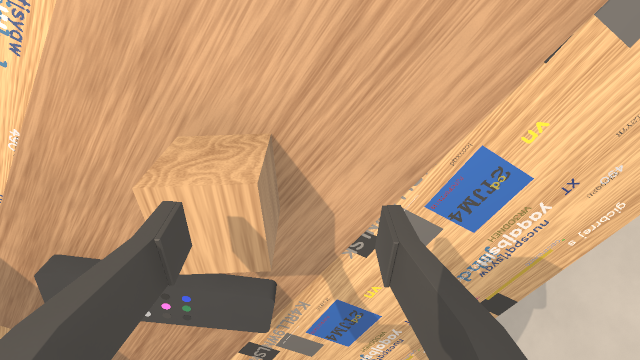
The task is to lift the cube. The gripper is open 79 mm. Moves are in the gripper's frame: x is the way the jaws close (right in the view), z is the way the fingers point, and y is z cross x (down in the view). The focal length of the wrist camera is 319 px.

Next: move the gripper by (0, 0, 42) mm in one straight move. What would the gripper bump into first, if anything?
The cube
